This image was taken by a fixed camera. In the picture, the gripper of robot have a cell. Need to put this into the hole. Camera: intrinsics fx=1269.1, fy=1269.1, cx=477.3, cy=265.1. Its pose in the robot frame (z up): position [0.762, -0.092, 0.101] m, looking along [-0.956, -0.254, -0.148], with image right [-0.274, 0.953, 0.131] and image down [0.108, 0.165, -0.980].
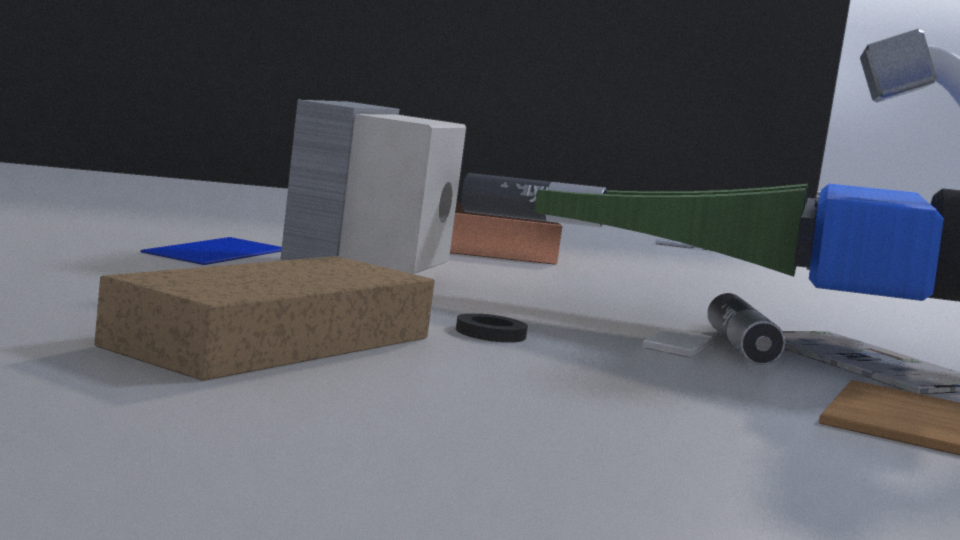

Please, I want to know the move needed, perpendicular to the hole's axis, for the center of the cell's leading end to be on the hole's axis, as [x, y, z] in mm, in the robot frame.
[5.6, 0.0, -5.7]

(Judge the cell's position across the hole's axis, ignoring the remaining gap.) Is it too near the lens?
No

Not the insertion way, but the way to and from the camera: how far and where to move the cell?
5.0 mm closer to the camera

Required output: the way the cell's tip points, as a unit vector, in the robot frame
[0.00, -1.00, -0.04]

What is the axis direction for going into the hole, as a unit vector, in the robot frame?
[0.00, -1.00, 0.00]

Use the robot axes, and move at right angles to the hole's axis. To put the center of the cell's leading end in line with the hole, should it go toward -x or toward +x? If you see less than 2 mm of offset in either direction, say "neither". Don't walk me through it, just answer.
+x
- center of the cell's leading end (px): x=466, y=192
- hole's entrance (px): x=445, y=202
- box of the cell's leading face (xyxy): [460, 173, 472, 211]
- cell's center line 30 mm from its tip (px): x=528, y=199
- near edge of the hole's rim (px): x=439, y=201
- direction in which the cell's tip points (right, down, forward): [-0.96, -0.12, 0.26]
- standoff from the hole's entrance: 7.9 mm
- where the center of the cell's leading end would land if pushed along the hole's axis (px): x=450, y=189
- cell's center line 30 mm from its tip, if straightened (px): x=528, y=202
